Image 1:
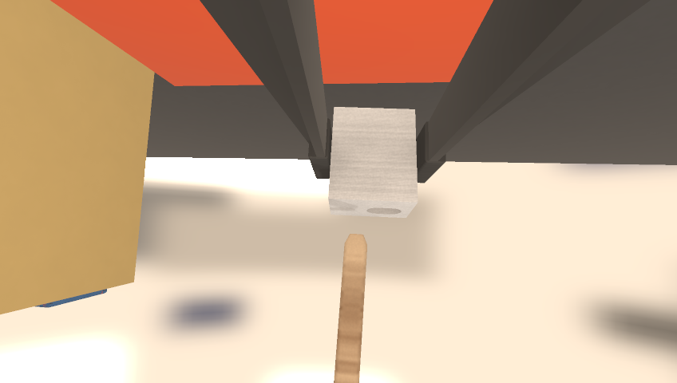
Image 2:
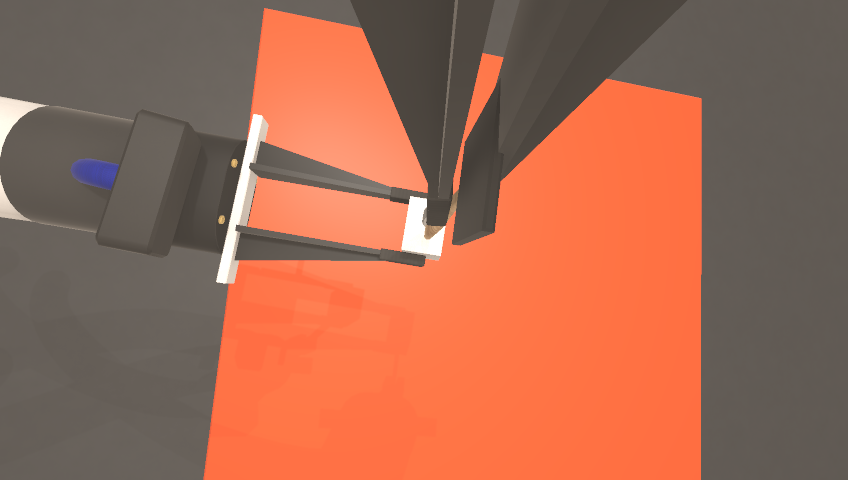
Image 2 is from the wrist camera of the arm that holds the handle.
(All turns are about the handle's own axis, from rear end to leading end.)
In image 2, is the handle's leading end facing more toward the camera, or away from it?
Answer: away
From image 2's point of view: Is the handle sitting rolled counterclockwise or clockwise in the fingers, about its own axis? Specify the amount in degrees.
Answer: clockwise, 4°
